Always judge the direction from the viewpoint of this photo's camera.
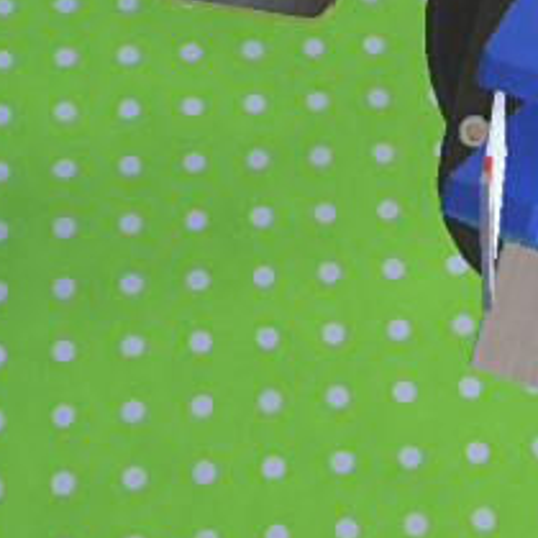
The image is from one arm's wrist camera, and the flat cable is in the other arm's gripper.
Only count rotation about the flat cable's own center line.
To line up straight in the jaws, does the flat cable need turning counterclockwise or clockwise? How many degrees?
Clockwise, 16°
